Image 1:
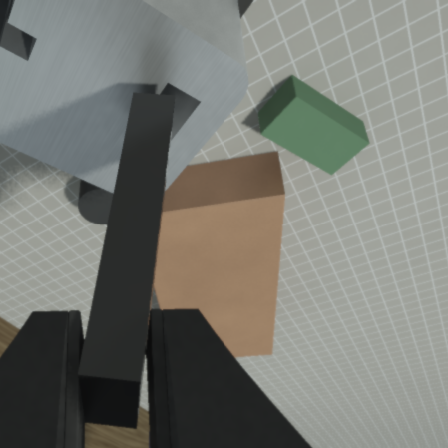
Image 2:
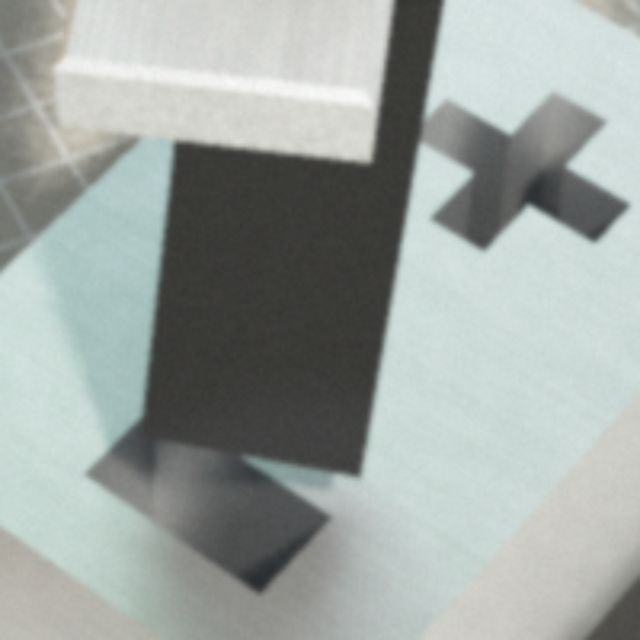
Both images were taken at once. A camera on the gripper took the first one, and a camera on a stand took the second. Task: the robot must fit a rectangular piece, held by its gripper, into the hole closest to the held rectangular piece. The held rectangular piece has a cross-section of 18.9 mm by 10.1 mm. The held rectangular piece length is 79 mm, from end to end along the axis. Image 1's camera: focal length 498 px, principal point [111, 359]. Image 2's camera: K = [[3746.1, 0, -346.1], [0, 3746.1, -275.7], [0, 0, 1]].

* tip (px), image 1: [151, 129]
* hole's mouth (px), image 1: [163, 121]
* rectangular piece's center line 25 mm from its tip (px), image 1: [141, 196]
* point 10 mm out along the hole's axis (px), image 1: [163, 146]
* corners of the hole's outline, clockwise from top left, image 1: [167, 82], [201, 101], [160, 154], [129, 138]
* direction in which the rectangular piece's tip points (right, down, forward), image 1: [0.13, -0.85, 0.51]
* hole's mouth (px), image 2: [206, 495]
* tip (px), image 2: [257, 412]
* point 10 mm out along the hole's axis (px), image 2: [209, 426]
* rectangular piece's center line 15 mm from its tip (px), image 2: [274, 293]
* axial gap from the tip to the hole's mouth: 8.4 mm
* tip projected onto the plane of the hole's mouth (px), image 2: [253, 470]
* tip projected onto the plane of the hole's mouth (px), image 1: [151, 108]
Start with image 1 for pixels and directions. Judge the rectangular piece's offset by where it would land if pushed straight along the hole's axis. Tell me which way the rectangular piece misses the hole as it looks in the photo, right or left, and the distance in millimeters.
Left, 3.1 millimeters
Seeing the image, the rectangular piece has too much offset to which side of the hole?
The left
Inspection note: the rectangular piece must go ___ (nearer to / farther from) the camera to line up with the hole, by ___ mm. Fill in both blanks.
Farther from, 3.9 mm
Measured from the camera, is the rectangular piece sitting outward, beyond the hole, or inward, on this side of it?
Inward
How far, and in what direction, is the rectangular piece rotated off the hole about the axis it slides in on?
29 degrees counterclockwise
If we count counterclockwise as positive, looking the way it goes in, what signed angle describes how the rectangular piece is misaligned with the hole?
29°
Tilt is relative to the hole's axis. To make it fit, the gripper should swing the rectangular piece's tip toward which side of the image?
Left
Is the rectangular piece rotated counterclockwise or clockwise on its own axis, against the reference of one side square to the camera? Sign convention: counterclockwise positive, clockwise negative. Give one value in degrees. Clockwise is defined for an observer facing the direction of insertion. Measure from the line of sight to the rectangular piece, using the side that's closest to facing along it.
5
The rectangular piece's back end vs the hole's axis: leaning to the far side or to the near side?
near side
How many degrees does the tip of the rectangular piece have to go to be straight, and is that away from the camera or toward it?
3°, toward the camera
